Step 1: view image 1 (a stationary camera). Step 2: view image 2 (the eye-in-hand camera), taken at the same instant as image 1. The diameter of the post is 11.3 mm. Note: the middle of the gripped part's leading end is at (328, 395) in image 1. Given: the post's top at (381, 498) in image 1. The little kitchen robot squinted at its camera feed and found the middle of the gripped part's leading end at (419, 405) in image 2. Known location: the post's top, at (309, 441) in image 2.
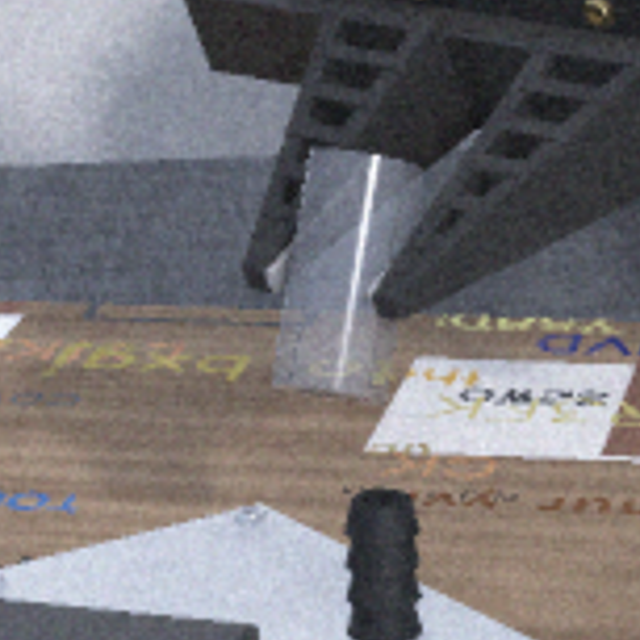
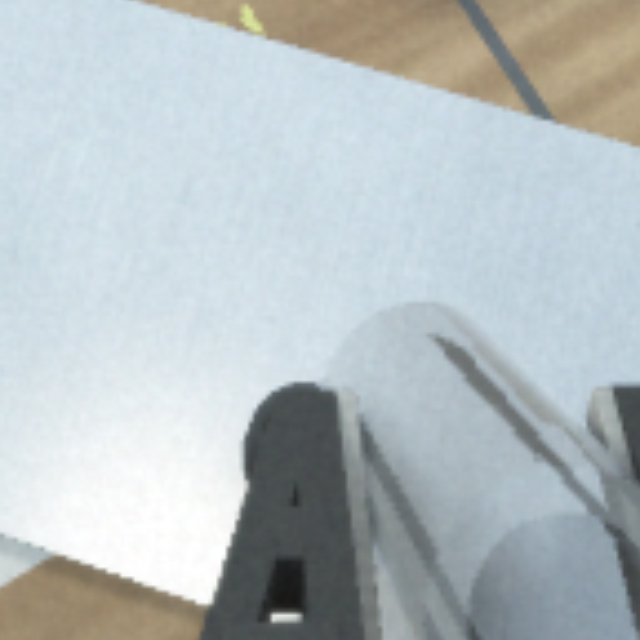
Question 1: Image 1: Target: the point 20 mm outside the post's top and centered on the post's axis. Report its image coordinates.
(377, 369)
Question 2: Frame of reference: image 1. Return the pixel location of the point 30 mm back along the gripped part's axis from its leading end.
(361, 193)
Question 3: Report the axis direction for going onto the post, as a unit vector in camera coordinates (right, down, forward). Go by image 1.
[0.01, 0.94, 0.34]
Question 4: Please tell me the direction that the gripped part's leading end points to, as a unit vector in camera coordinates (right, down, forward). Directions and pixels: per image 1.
[-0.16, 0.99, -0.05]
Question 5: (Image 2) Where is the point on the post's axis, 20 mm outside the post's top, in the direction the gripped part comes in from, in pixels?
(326, 422)
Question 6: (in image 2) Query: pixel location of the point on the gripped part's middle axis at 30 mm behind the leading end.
(537, 575)
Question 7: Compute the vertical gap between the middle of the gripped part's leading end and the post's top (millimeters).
14.9 mm
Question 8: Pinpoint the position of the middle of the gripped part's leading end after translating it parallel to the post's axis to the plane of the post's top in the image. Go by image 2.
(397, 421)
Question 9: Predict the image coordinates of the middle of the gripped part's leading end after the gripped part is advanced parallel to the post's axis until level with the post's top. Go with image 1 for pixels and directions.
(331, 491)
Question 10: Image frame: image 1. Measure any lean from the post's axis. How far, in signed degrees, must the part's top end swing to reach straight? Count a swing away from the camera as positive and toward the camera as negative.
-22°
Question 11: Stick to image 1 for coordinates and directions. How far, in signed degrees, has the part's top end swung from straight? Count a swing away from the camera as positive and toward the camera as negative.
+22°
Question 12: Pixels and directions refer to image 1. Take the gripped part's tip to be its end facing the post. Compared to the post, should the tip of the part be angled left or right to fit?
Right.
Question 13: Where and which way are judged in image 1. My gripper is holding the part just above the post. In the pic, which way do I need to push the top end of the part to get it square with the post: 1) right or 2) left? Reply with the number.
2
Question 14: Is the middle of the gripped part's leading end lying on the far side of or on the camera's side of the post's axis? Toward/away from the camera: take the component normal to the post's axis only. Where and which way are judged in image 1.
far side
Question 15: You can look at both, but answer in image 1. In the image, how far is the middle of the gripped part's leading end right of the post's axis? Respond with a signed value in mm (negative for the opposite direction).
-7.3
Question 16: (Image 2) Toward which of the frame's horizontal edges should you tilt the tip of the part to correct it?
Toward the bottom edge
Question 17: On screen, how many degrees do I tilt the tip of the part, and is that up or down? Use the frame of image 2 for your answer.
24°, down
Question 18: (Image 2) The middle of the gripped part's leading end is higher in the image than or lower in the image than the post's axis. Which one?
higher
